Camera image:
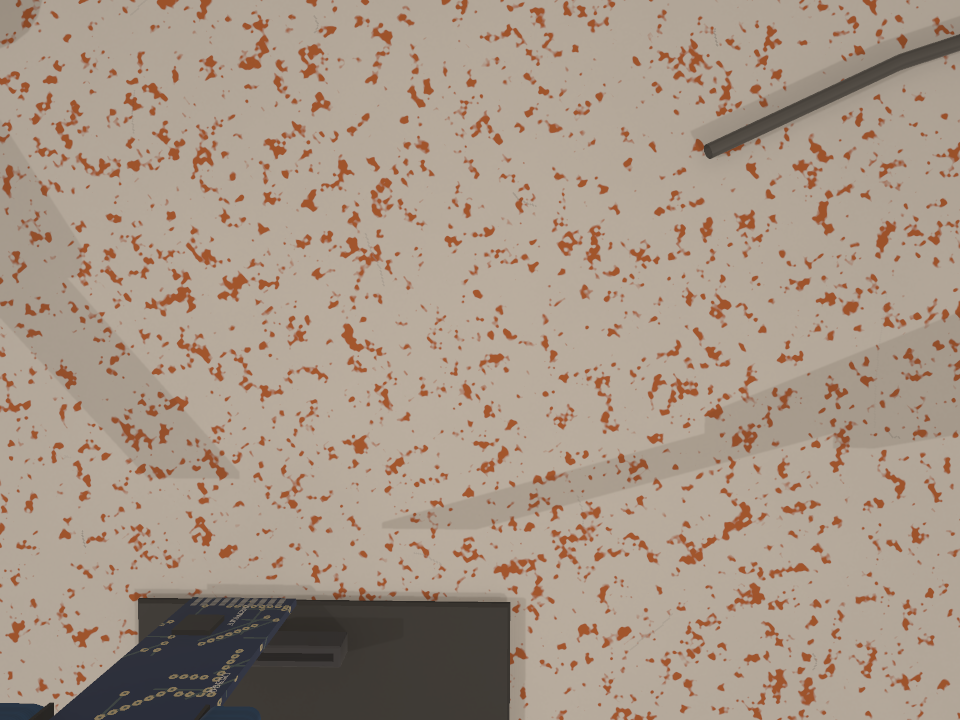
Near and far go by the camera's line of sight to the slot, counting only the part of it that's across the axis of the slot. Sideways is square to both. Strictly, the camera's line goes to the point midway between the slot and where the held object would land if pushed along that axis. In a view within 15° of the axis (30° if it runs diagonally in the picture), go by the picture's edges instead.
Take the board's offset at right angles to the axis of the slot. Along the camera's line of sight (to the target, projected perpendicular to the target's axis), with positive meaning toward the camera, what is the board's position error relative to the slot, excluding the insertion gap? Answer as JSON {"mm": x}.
{"mm": 10.7}
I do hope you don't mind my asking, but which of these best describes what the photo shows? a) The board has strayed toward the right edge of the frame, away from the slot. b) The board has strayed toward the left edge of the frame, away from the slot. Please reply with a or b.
b
